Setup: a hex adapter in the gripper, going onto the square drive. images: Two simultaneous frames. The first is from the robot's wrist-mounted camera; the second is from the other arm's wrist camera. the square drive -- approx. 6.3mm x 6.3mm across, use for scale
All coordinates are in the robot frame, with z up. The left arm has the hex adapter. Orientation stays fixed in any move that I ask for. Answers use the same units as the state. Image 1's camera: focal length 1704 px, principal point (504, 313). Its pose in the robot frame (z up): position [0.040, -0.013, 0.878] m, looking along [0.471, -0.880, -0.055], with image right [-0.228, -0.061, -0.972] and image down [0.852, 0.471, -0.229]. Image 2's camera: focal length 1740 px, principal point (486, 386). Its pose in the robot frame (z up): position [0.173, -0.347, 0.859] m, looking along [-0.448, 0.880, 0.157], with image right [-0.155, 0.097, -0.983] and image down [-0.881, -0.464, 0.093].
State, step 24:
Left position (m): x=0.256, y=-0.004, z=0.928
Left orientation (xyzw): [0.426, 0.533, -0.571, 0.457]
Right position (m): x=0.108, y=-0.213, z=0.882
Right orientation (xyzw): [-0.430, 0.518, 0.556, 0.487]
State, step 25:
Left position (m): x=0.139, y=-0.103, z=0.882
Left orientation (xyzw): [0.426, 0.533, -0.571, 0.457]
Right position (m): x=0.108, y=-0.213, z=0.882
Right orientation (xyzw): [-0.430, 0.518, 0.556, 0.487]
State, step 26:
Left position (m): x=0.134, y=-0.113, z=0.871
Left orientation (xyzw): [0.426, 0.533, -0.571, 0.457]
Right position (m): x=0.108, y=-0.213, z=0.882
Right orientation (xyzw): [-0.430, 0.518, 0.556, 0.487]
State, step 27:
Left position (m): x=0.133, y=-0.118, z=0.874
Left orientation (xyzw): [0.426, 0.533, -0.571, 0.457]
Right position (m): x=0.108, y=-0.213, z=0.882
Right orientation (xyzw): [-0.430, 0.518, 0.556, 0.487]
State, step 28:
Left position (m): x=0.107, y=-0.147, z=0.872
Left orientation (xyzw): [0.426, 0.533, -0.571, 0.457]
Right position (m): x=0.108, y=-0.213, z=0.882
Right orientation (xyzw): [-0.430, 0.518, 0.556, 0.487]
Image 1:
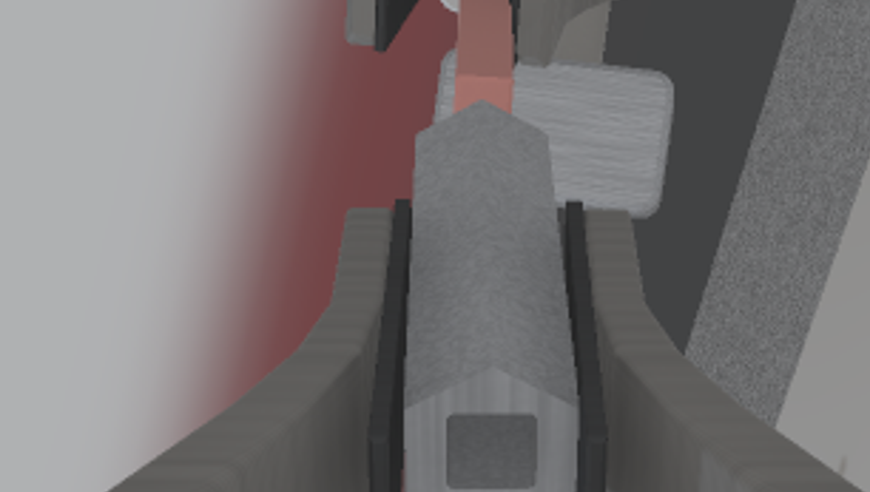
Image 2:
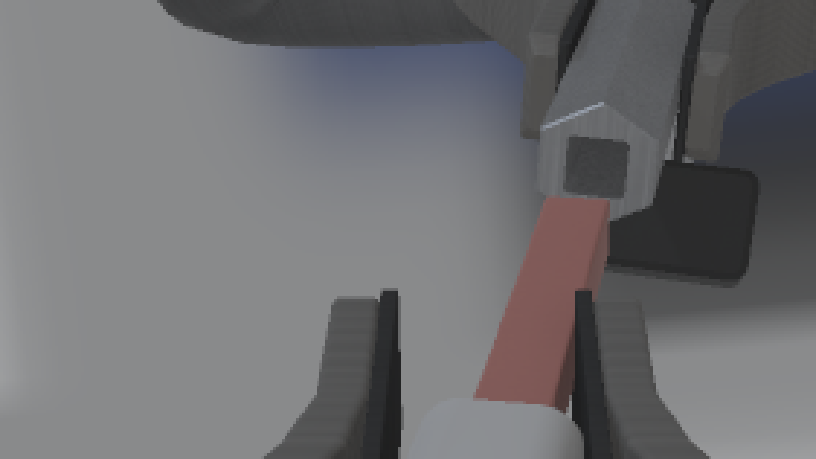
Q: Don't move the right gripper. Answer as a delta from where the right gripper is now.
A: x=0.000, y=0.000, z=0.000
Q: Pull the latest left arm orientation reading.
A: [0.426, 0.533, -0.571, 0.457]
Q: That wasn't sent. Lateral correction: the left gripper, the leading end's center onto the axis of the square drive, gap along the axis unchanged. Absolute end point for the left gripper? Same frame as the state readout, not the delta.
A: x=0.108, y=-0.147, z=0.872
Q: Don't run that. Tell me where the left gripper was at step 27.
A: x=0.133, y=-0.118, z=0.874
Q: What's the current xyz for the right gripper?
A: x=0.108, y=-0.213, z=0.882
